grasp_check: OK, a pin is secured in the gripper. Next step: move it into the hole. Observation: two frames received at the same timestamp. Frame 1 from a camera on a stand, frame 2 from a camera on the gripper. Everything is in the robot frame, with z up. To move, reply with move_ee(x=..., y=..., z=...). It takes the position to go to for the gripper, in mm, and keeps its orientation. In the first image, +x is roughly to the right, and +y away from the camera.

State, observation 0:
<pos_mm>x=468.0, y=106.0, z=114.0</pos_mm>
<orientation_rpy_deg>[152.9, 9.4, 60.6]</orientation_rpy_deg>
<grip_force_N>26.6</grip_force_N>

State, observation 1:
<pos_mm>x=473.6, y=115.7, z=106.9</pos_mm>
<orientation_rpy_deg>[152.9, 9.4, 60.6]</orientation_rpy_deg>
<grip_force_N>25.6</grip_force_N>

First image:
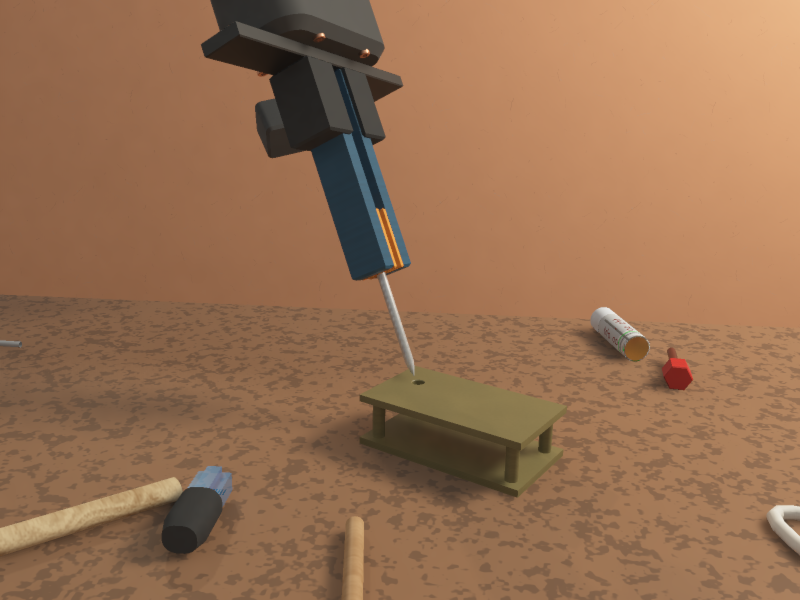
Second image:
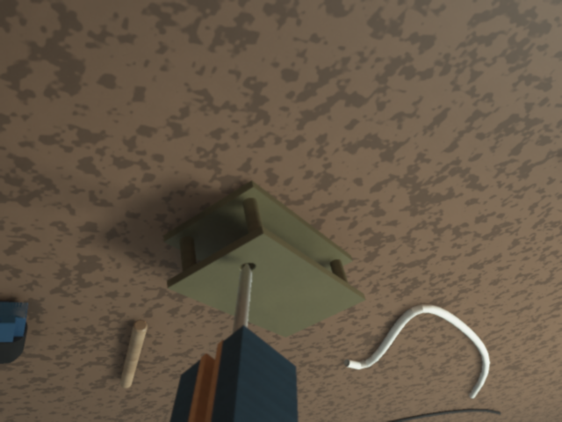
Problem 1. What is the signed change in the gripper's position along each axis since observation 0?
x=5.6, y=9.7, z=-7.1
